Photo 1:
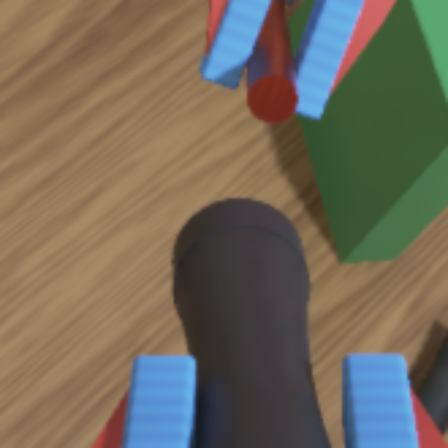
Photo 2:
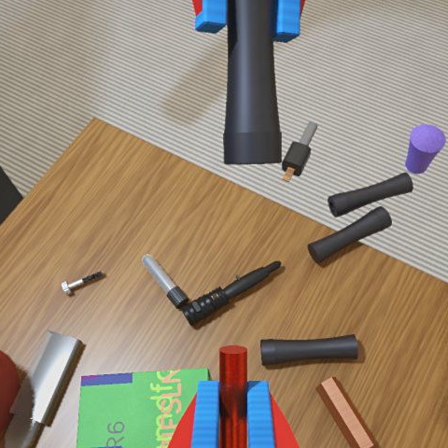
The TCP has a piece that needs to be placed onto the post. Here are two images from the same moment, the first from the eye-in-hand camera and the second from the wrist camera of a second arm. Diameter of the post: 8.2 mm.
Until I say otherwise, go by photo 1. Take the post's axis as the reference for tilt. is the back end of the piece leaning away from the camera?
no

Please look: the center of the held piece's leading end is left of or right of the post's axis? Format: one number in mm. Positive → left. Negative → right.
+6.1

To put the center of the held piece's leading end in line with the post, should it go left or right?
right

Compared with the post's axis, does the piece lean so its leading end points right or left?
left
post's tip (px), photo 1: (272, 99)
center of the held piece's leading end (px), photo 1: (237, 259)
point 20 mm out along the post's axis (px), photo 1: (277, 149)
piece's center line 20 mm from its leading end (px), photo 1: (247, 333)
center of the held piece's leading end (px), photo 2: (252, 163)
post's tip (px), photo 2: (233, 349)
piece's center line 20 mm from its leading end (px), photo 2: (251, 91)
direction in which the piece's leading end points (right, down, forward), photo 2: [0.03, 0.99, 0.15]
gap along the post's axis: 54.0 mm
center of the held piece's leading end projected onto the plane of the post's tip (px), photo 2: (252, 347)
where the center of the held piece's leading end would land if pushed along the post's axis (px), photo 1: (234, 99)

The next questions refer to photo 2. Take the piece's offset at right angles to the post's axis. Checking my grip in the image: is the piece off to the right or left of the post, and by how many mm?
Right, 5.6 mm

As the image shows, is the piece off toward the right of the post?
Yes

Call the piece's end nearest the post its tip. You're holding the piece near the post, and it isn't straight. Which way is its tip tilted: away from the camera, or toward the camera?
away
